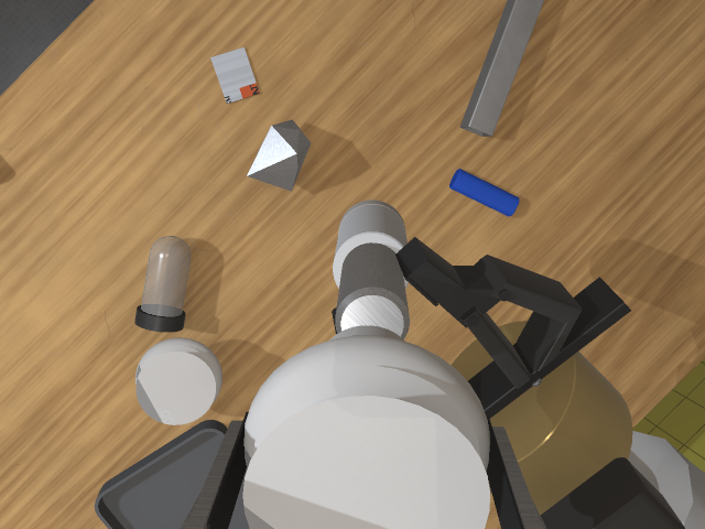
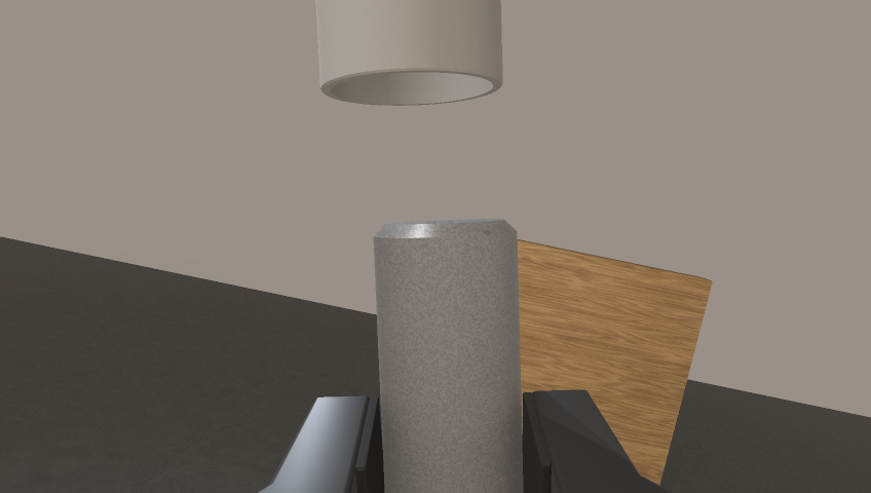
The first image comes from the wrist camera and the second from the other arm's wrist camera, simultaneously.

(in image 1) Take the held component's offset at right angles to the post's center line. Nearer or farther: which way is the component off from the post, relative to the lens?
Farther
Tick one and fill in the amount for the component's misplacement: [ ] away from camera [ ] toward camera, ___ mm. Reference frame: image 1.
Away from camera, 4.9 mm
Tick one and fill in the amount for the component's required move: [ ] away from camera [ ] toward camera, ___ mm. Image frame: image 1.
Toward camera, 4.9 mm
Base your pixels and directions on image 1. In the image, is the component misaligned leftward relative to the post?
Yes
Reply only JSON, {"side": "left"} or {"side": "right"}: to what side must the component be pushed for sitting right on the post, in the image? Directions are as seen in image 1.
{"side": "right"}
